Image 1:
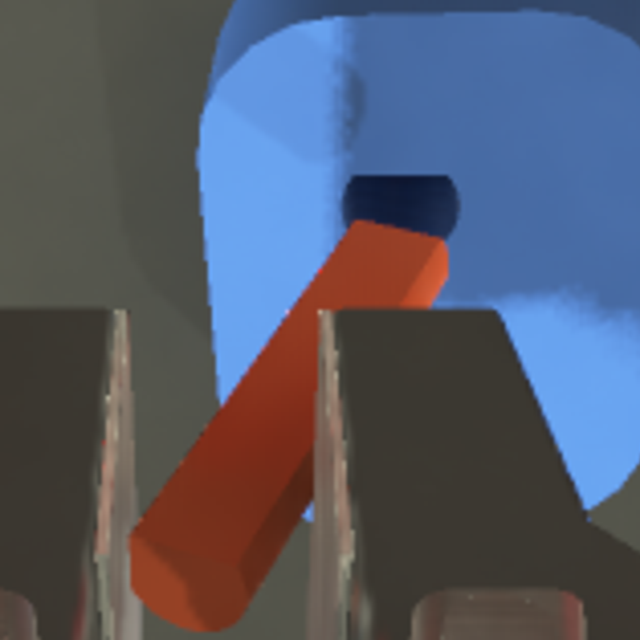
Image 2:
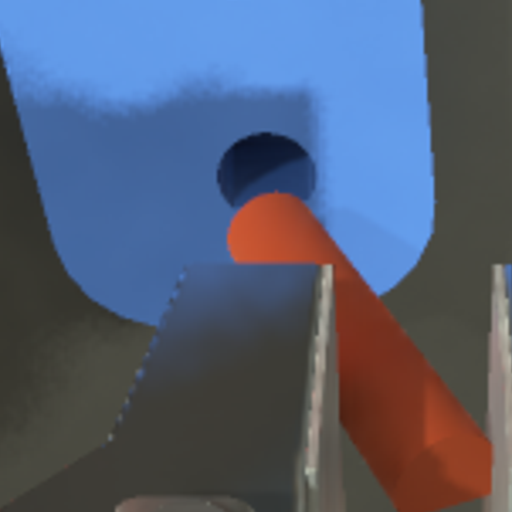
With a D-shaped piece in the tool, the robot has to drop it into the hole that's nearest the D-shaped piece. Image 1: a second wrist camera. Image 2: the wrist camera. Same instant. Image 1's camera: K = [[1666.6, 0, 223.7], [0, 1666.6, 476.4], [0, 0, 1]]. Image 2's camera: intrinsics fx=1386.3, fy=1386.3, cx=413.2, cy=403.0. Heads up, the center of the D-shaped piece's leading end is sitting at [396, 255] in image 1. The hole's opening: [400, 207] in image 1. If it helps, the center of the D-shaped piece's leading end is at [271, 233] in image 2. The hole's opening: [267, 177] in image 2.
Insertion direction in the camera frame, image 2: [-0.09, -0.62, 0.78]

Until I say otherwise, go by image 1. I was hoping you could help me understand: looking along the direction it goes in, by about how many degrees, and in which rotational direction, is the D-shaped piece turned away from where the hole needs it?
4° clockwise

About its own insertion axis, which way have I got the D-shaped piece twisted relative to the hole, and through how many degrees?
Clockwise, through 4 degrees.
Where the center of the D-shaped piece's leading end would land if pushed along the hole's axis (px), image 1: [398, 197]
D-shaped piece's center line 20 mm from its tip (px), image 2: [362, 361]
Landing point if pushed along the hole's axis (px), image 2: [270, 186]

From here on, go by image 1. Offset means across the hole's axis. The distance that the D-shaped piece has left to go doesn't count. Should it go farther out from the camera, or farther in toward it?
Farther out from the camera, 0.9 mm.

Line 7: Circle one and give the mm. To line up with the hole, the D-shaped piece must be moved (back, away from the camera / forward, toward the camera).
Back, away from the camera, 0.9 mm
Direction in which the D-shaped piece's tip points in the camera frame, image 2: [-0.40, -0.55, 0.73]
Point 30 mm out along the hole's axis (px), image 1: [394, 469]
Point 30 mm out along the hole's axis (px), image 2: [271, 387]
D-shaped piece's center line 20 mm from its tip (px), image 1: [286, 423]

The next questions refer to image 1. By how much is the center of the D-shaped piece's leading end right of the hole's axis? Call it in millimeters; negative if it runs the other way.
-0.2
